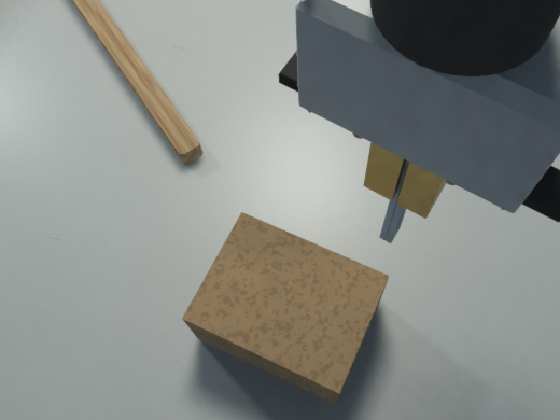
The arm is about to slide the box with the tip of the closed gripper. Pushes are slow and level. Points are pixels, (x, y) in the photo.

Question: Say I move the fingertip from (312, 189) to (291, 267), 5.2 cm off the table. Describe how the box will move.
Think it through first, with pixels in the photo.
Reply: In the photo, it goes mostly down.
The center of mass is at (288, 309). Projected to the push's height, it's at (287, 299).
The push's line passes through the center of mass.
Pushing down, through the center of mass, slides it with almost no turn.
Answer: It slides along with almost no turn.
